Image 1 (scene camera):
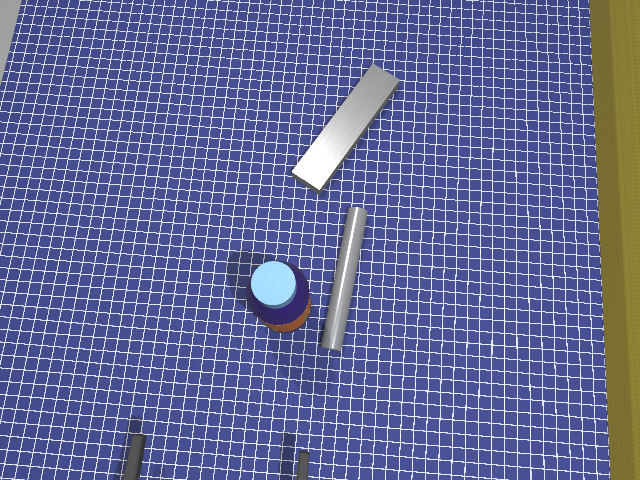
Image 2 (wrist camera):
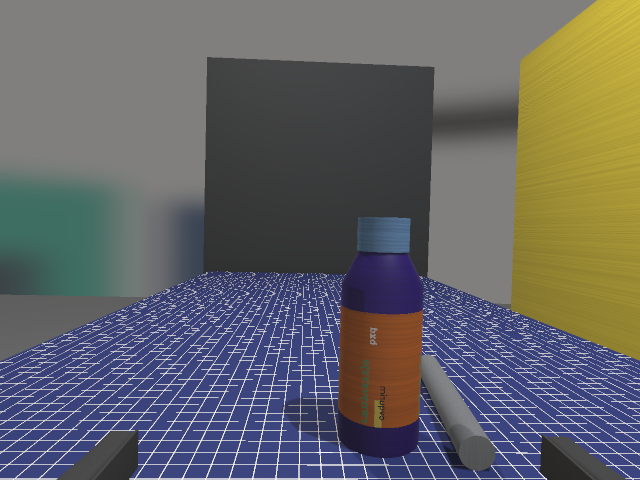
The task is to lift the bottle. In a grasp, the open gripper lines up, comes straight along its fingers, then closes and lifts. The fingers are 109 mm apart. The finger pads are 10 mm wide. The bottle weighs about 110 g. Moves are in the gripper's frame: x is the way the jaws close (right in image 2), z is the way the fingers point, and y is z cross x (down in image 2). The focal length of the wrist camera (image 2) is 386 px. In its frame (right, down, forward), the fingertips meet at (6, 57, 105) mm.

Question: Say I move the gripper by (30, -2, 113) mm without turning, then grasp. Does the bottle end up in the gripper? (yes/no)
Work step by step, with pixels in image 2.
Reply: Open fingertips: (282, 332) and (474, 335)
Their height above the table: 54 mm
Way in: clear.
The fingers overlap it by 30 mm from their tips.
Width at the pads: 43 mm
Once gripped, the pads press on it head-on.
Weight: about 110 g
Center of mass: (380, 340)
The pads can hold that.
Answer: yes

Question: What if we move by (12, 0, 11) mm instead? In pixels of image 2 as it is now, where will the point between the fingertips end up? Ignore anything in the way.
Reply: (380, 430)

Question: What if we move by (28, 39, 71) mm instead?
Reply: (387, 445)

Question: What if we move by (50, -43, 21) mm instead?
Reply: (493, 283)

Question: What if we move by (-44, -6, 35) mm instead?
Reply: (211, 378)

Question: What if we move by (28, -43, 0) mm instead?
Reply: (450, 294)

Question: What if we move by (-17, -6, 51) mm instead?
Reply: (289, 363)
